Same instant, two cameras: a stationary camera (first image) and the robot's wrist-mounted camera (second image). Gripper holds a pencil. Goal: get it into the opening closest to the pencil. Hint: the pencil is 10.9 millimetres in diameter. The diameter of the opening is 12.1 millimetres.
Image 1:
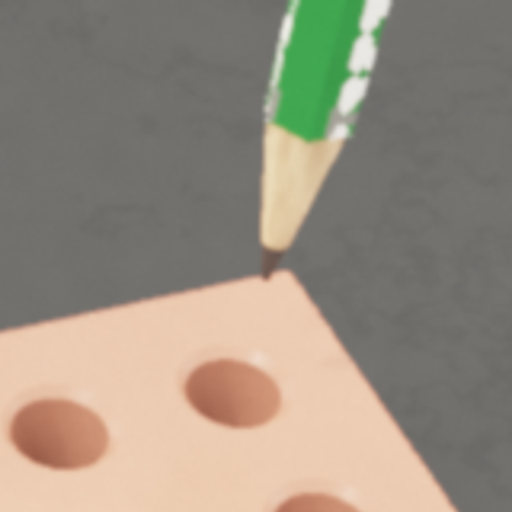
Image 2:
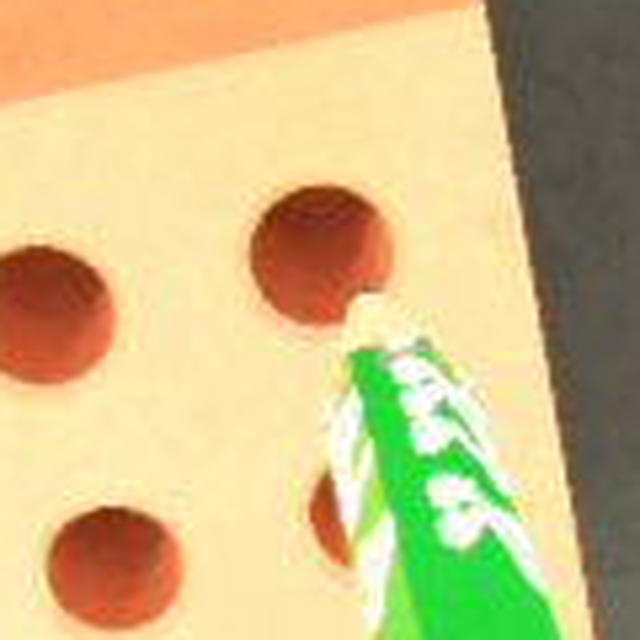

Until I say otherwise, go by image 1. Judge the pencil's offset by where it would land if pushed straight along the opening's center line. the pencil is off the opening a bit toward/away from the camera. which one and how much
away, 4 mm

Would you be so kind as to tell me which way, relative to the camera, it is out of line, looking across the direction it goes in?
Away from the camera
